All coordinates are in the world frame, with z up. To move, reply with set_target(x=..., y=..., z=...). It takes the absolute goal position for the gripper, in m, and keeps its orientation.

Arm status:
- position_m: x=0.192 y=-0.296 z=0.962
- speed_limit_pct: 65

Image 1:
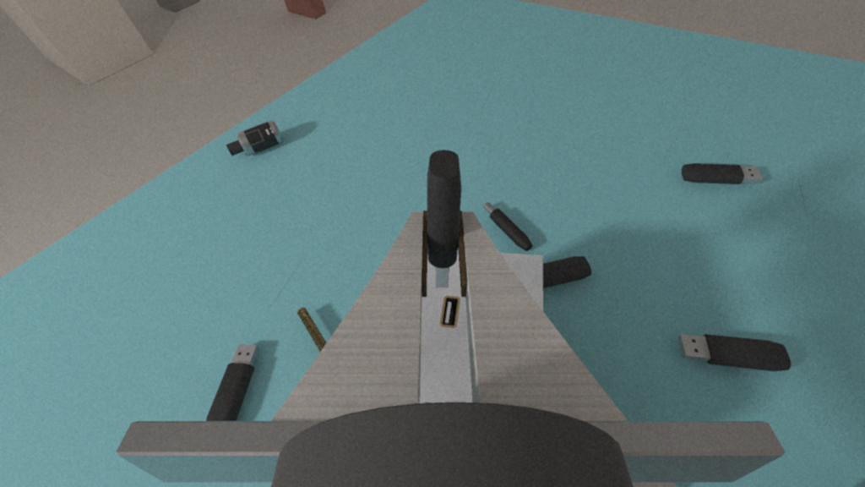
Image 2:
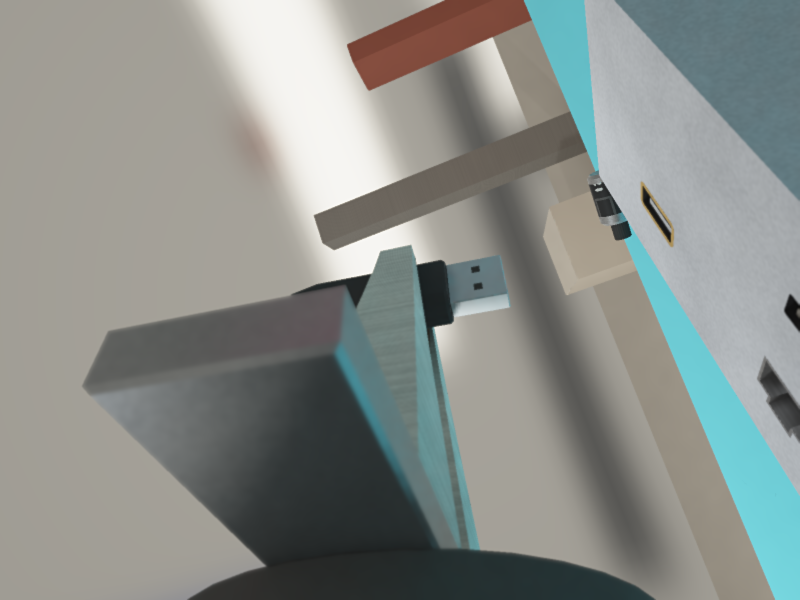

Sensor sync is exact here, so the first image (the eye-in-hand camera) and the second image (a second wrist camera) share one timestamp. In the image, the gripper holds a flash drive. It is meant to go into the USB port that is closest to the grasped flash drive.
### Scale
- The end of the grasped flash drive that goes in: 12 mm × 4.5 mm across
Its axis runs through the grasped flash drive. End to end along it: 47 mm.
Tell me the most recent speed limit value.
65%
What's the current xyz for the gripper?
x=0.192 y=-0.296 z=0.962
